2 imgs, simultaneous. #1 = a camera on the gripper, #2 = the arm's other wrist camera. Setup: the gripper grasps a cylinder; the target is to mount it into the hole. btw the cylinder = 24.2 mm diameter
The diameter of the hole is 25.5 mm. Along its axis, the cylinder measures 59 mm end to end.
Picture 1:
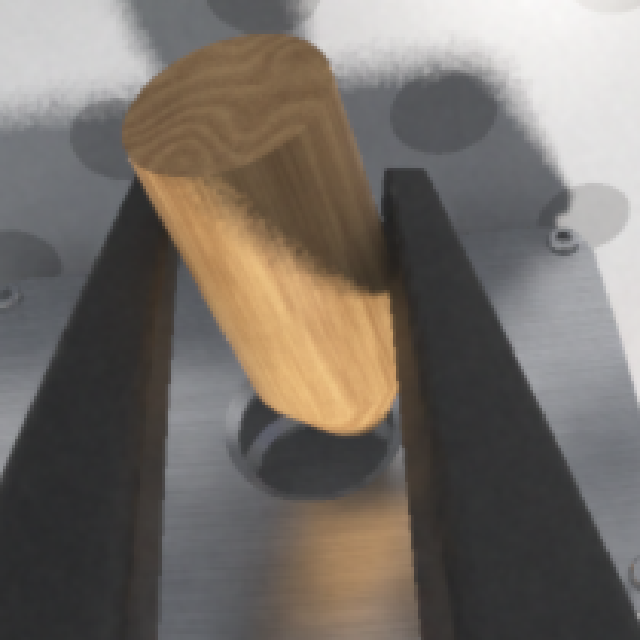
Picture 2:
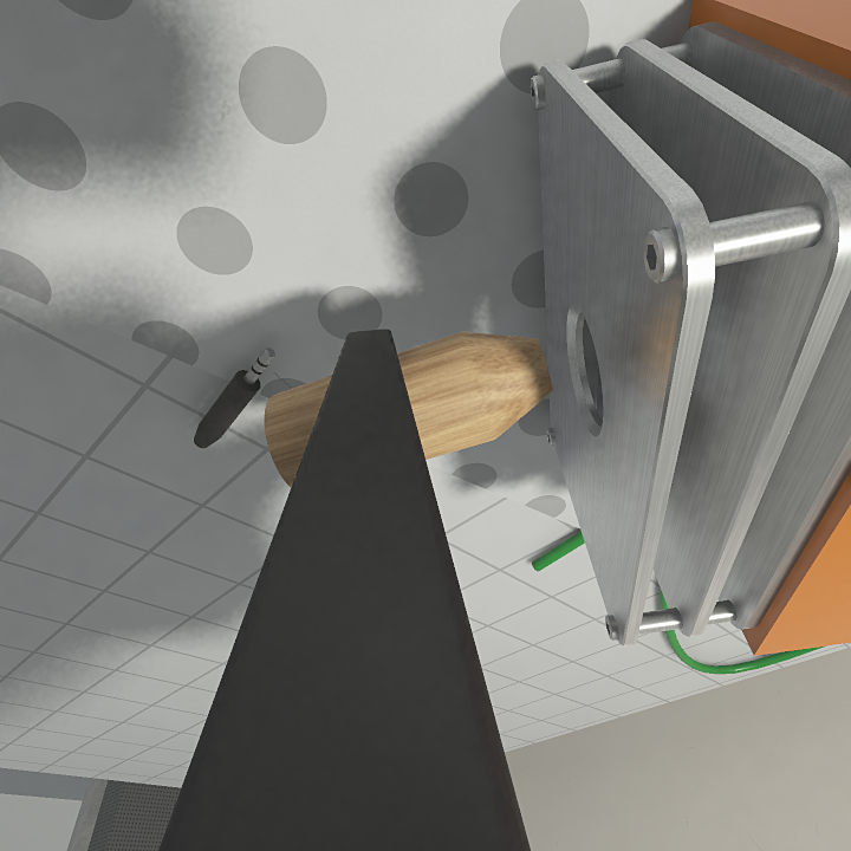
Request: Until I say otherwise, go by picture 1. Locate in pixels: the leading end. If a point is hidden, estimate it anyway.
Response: [355, 404]

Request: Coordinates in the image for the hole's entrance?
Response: [314, 422]

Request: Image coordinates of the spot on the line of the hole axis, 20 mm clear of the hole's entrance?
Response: [297, 344]

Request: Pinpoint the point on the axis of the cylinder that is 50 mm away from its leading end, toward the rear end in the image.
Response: [250, 161]

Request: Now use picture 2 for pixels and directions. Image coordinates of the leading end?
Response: [545, 364]

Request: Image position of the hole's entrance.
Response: [583, 371]

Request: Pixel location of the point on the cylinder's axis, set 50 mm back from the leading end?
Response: [329, 432]

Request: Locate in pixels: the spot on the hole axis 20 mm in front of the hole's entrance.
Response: [493, 388]

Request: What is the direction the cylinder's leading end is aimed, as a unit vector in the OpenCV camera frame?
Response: [0.94, -0.29, -0.20]

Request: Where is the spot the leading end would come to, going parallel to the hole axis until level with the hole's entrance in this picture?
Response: [588, 356]

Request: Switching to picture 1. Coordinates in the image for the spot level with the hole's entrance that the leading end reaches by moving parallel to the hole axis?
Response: [360, 436]

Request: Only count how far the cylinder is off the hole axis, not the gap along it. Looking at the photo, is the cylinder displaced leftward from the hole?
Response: No

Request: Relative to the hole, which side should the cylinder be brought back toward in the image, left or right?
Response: Left

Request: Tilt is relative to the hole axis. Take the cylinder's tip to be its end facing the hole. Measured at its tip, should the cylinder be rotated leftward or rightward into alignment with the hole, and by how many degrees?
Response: Leftward, 8.8°

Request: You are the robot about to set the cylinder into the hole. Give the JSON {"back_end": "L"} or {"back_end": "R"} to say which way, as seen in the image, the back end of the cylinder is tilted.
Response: {"back_end": "L"}

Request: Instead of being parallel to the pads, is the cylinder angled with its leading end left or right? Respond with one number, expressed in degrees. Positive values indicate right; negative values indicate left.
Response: 16.6

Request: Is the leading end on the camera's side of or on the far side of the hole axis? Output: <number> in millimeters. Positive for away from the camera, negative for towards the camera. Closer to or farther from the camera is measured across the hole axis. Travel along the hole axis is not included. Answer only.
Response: -4.3

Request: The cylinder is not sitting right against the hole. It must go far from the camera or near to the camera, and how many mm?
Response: Far from the camera, by 4.3 mm.
